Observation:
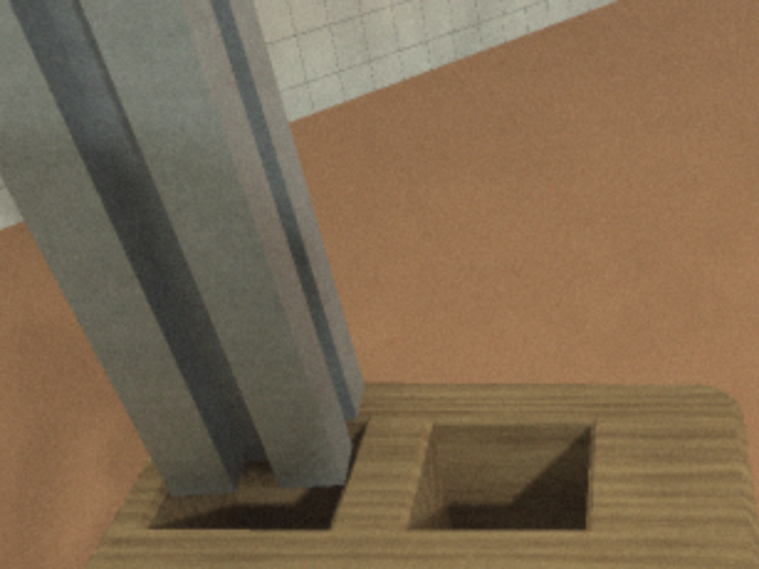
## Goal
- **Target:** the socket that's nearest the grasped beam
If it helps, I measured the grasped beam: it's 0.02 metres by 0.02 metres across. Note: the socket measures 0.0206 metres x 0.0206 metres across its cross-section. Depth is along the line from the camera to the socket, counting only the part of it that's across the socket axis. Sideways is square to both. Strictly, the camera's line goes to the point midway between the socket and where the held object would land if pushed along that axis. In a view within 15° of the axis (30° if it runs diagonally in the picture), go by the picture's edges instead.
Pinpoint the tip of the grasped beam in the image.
x=274, y=437
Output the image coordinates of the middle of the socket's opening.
x=261, y=468
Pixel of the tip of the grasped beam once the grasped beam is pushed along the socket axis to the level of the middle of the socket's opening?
x=275, y=441
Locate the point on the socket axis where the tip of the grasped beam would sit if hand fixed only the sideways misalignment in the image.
x=259, y=463
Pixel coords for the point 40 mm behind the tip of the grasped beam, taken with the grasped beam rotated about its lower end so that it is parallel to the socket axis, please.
x=153, y=88
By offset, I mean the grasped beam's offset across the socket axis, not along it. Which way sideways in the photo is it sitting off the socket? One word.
right
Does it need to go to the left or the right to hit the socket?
left
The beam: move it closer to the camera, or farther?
Closer
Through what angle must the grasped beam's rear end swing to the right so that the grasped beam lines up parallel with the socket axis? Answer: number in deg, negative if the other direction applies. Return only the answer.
2
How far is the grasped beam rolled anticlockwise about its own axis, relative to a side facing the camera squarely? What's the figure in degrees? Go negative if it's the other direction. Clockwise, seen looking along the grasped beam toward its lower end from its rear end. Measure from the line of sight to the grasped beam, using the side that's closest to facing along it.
-23
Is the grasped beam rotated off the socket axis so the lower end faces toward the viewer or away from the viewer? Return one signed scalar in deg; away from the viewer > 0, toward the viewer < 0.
1
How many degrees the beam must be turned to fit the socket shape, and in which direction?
4° clockwise
